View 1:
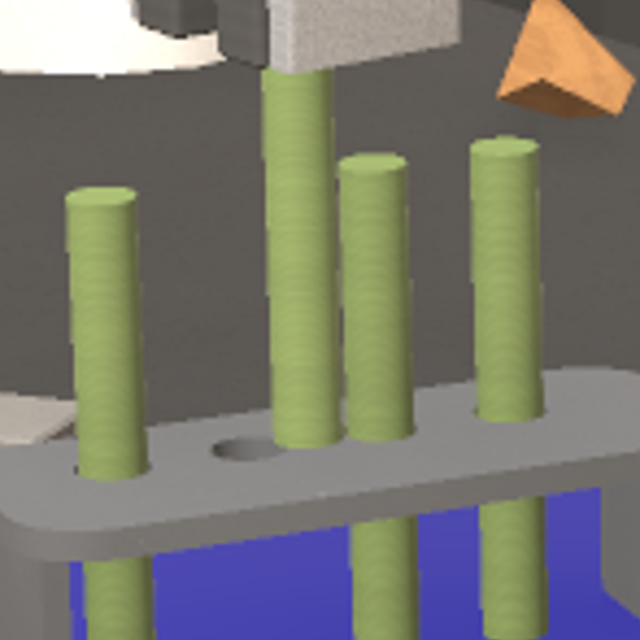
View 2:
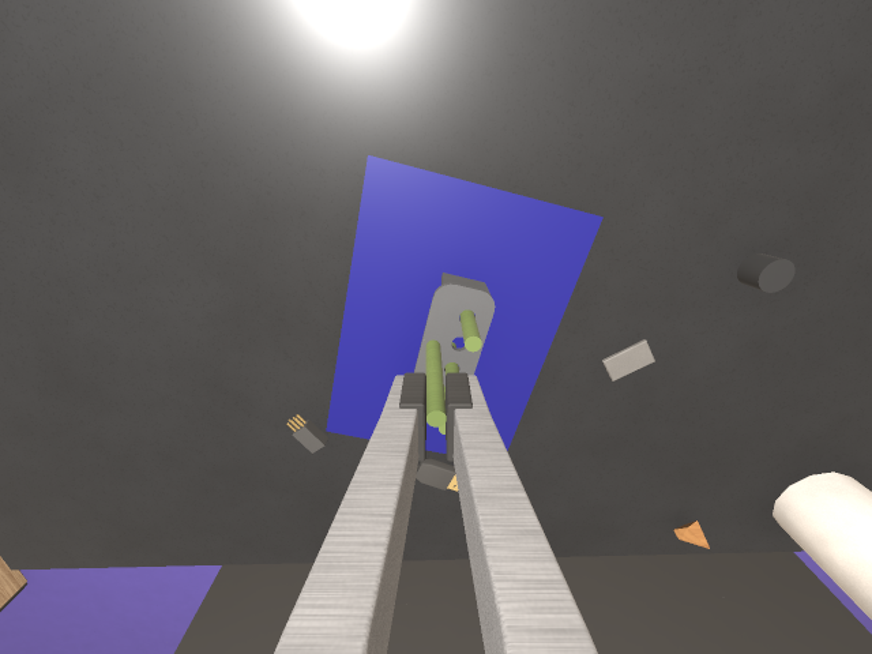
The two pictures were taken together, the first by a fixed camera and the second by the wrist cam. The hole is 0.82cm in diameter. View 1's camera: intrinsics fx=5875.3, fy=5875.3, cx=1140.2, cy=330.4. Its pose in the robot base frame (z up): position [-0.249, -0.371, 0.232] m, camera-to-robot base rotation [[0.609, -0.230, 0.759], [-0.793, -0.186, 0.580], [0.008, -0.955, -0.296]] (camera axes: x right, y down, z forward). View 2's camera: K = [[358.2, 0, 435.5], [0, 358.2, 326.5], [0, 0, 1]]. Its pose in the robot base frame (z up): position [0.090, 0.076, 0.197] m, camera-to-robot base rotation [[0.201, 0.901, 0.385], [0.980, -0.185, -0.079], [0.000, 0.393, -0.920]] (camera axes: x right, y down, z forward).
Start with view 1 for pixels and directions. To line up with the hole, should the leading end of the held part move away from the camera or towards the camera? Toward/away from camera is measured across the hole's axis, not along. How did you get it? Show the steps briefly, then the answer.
View 1: leading end at (308, 438), hole at (248, 449)
View 2: leading end at (433, 346), hole at (459, 344)
Let g be the gap along the axis, d the offset away from view 1's camera, and s the offset to the right in view 1
s ≈ 6.4 mm
In view 1 it looks 0.8 mm out along the axis: 0.95 g + 0.31 d = 0.8
In view 2 it looks -13.2 mm across the axis (right is positive): 0.76 d - 0.65 s = -13.2
Solving: g = 4.7 mm, d = -11.9 mm
So: Away
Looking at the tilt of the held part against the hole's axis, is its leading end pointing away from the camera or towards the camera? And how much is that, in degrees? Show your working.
If it were straight, the held part would be seen about 72° from end-on
It's seen about 74° from end-on
Its back end leans 74 - 72 = 2° away from the camera, so its leading end points towards the camera
So: 2° towards
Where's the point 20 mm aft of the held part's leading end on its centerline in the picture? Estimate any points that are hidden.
(302, 256)
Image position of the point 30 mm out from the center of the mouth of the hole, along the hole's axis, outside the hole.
(238, 182)
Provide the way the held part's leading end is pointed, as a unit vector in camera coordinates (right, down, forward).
[-0.01, 0.97, 0.26]
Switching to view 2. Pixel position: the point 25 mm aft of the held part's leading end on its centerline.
(434, 373)
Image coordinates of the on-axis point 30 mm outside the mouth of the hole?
(463, 374)
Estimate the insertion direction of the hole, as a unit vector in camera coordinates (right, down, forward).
[0.00, -0.39, 0.92]
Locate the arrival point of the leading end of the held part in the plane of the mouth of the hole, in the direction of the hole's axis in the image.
(433, 342)
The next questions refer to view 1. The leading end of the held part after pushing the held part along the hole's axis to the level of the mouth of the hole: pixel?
(309, 481)
